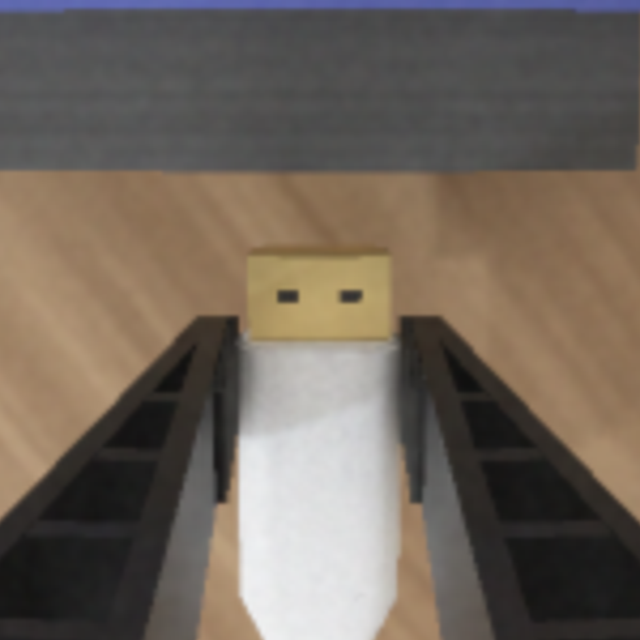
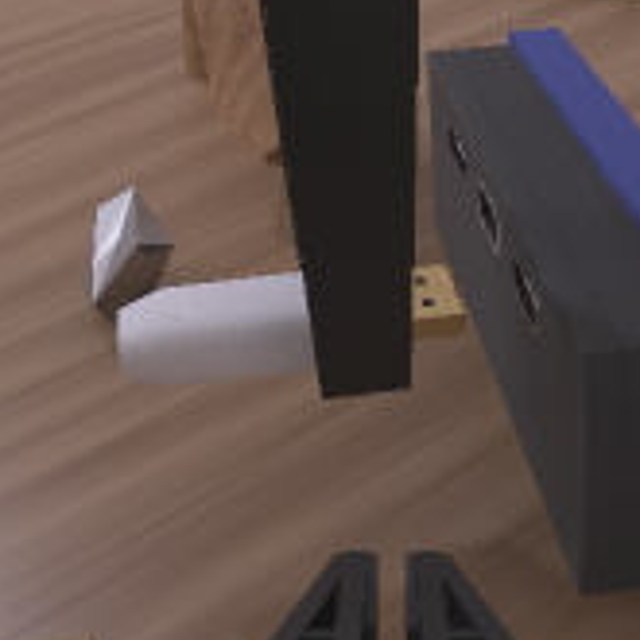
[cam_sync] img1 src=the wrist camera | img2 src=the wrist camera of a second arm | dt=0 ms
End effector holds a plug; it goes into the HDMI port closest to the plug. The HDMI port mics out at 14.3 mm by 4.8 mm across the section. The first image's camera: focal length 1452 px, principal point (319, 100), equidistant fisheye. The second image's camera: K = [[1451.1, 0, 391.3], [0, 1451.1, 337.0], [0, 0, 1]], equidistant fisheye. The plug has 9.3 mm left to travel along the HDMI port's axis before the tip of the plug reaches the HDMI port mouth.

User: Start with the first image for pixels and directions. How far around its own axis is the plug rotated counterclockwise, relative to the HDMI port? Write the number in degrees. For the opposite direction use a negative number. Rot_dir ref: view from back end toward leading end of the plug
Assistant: 0
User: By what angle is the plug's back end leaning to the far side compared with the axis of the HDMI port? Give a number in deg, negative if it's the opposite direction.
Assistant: 0
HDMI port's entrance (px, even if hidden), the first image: (319, 157)
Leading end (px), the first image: (319, 249)
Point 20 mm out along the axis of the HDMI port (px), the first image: (319, 351)
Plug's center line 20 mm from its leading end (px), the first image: (319, 436)
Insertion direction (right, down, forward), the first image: [0.00, -0.99, -0.14]
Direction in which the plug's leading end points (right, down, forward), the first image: [0.00, -0.99, -0.14]
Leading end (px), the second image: (456, 303)
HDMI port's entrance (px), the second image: (526, 295)
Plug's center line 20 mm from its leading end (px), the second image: (305, 321)
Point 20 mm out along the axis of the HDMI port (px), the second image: (376, 312)
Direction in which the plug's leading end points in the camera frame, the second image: [0.99, -0.12, 0.09]
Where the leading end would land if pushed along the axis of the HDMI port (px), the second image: (526, 295)
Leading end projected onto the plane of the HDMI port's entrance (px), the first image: (319, 157)
